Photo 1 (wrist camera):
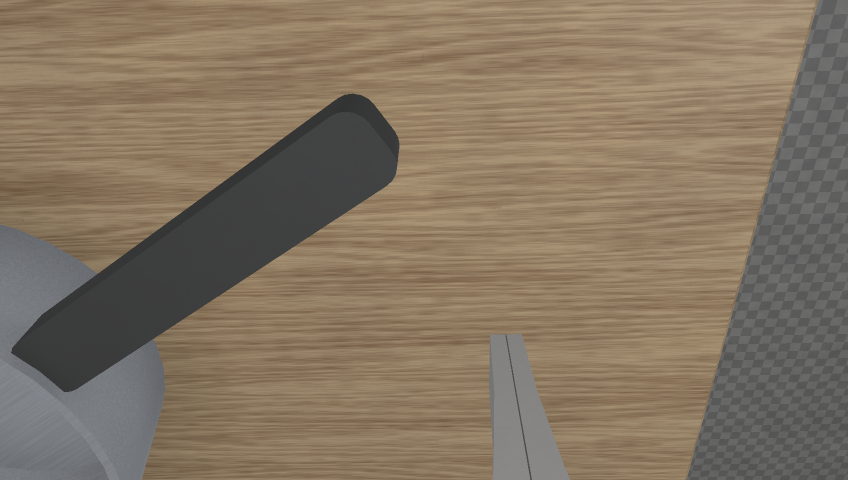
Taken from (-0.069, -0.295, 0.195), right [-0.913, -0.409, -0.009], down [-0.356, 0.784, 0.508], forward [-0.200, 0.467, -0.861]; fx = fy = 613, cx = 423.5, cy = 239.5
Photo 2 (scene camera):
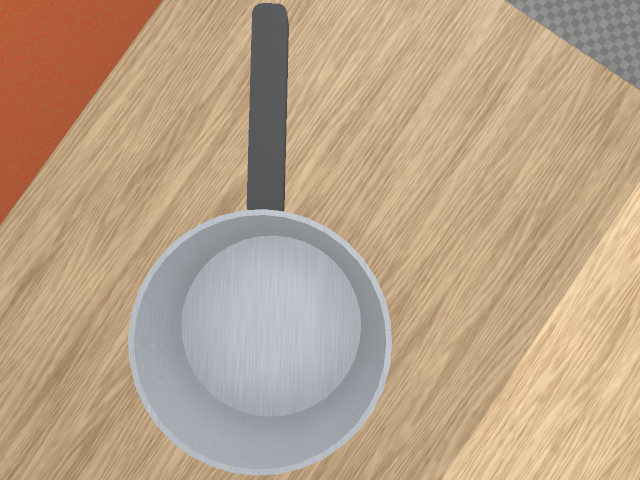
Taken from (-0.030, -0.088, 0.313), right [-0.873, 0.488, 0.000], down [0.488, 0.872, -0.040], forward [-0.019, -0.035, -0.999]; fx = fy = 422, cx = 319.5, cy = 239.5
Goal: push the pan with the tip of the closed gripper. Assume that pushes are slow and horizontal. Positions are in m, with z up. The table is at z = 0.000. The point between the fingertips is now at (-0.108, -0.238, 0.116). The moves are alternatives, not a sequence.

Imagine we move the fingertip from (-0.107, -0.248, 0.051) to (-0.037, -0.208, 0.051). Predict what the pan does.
It slides, and turns counterclockwise by about 10° (seen from above).

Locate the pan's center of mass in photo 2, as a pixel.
(268, 318)

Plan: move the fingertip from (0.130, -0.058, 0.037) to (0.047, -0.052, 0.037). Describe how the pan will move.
It slides, and turns counterclockwise by about 15° (seen from above).

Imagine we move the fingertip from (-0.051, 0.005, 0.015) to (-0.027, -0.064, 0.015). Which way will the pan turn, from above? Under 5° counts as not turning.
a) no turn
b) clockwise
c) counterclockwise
c
